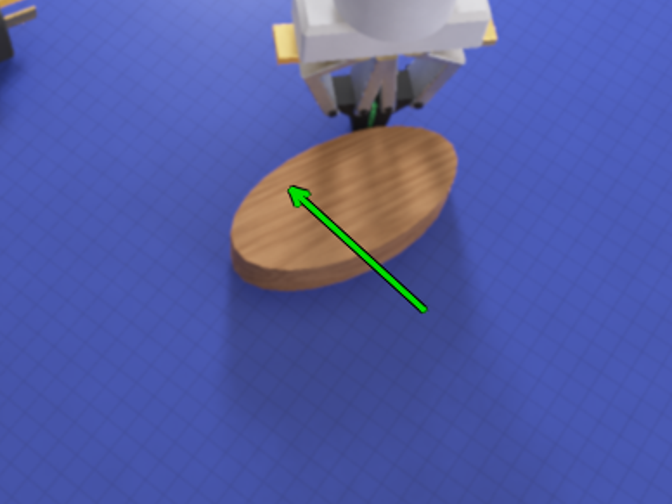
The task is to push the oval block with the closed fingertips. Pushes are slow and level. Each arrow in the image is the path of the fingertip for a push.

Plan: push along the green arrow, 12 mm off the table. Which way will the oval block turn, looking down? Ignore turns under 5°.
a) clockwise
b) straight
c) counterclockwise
a
